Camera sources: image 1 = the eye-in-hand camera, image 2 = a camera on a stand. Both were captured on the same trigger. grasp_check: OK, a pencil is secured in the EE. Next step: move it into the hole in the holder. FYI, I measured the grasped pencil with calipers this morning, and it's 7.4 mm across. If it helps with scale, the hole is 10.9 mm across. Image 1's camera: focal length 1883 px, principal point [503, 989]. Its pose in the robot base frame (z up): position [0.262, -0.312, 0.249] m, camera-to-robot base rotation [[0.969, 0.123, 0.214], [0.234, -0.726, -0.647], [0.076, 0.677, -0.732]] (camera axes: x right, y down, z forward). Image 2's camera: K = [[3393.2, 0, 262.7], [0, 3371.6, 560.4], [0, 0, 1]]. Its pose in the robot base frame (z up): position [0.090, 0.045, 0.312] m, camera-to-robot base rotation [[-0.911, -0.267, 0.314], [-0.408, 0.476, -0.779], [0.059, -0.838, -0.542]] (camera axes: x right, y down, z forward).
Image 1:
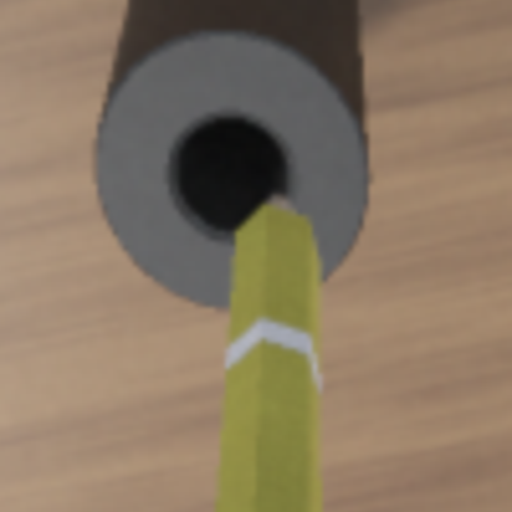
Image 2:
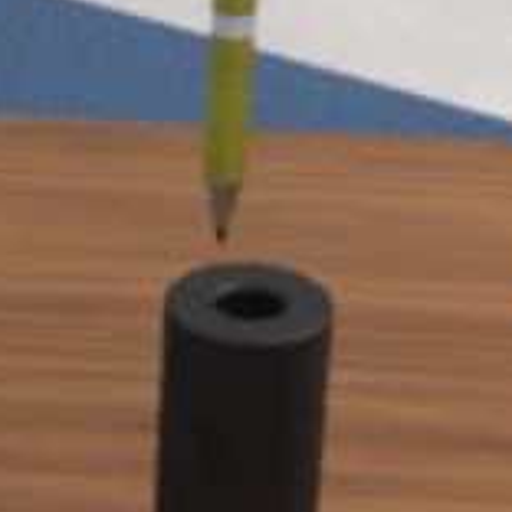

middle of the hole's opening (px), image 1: [233, 179]
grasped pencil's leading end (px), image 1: [279, 196]
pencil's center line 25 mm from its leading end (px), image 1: [275, 310]
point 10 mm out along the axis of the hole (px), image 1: [229, 218]
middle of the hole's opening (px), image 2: [249, 300]
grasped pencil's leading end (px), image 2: [220, 243]
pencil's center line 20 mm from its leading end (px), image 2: [227, 123]
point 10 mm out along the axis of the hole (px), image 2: [253, 243]
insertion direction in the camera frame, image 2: [-0.06, 0.84, 0.54]
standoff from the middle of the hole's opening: 10.2 mm
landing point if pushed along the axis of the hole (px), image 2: [217, 302]
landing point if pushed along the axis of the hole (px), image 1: [280, 157]

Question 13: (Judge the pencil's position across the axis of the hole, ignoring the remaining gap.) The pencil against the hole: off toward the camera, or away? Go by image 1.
toward the camera

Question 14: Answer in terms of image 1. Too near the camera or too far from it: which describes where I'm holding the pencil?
Too near the camera.

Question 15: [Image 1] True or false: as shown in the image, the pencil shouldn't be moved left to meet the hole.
False

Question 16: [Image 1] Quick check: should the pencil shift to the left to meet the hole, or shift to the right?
It should shift to the left.

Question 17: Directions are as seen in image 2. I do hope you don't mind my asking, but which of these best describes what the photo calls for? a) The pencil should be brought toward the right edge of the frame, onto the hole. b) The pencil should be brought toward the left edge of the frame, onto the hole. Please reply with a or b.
a

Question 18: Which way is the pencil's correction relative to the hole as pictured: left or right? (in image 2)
Right
